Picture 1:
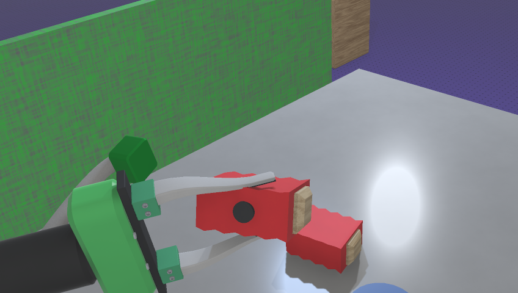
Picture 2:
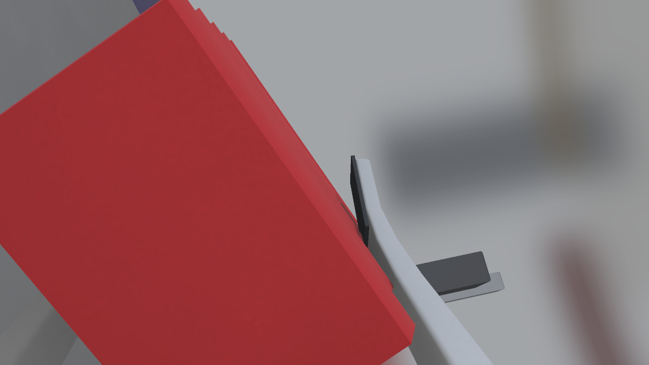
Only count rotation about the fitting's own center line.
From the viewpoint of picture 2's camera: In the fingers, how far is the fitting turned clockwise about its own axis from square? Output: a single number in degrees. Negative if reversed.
-32

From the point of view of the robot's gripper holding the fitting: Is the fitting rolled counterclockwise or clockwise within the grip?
Counterclockwise

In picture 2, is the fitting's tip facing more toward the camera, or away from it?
Away

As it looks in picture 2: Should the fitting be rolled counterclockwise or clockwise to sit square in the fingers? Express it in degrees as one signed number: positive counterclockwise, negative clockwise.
-32

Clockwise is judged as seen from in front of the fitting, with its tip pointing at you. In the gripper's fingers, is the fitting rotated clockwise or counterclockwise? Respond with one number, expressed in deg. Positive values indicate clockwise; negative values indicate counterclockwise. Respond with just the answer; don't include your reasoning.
32
